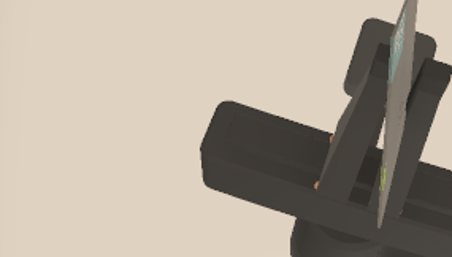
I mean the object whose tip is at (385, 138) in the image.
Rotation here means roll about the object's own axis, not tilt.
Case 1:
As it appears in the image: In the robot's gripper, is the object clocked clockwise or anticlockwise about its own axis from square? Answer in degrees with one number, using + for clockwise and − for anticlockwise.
-13

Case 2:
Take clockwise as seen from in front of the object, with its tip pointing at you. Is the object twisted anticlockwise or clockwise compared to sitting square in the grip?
anticlockwise
